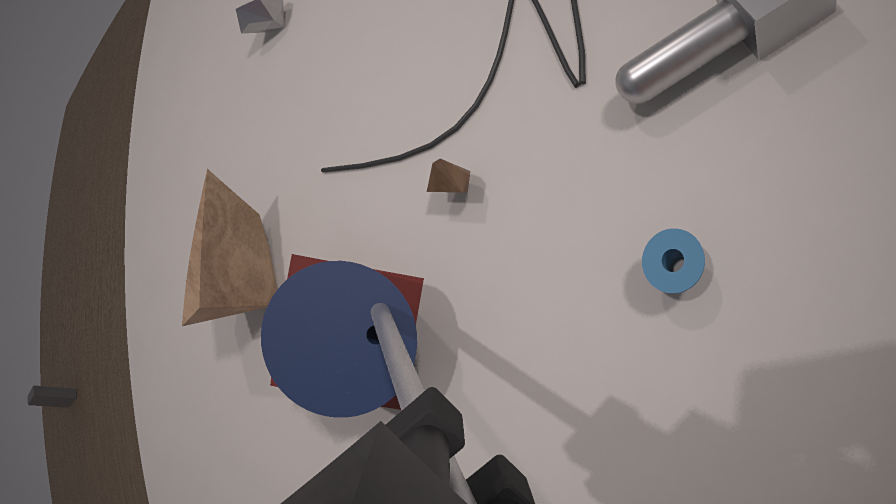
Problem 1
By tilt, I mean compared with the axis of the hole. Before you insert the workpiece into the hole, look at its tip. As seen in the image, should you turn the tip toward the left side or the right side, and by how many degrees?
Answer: The right side, 8 degrees
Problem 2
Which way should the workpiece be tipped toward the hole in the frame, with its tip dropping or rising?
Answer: dropping
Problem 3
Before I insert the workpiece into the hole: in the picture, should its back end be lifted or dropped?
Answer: Lifted
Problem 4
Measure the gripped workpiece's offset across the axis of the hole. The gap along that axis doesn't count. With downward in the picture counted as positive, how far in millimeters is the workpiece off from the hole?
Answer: -8.7 mm
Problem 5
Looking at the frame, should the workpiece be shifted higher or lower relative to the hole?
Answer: Lower
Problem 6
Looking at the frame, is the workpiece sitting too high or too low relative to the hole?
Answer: Too high
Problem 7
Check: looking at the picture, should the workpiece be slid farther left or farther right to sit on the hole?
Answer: Farther left
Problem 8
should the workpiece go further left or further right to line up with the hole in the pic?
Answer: further left
